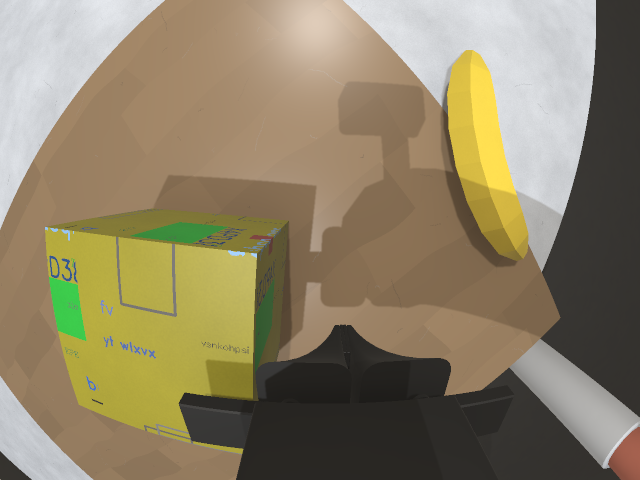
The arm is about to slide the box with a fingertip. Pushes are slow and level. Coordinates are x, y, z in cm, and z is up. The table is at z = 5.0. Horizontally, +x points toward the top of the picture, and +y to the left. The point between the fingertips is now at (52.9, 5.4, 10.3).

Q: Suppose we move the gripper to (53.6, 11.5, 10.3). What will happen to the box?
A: It slides along with almost no turn.
